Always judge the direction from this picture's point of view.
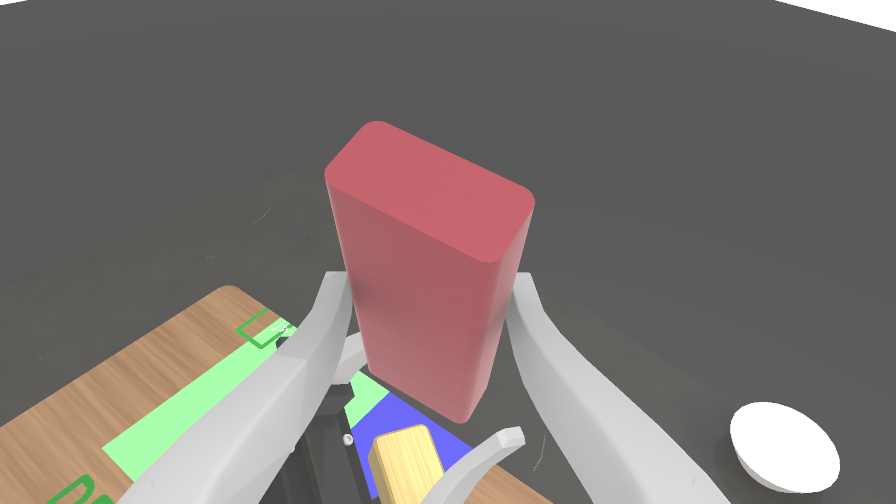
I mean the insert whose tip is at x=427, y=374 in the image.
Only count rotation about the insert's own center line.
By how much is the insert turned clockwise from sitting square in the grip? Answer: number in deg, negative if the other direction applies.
30.7
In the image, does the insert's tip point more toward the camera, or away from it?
away
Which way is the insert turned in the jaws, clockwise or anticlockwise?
clockwise
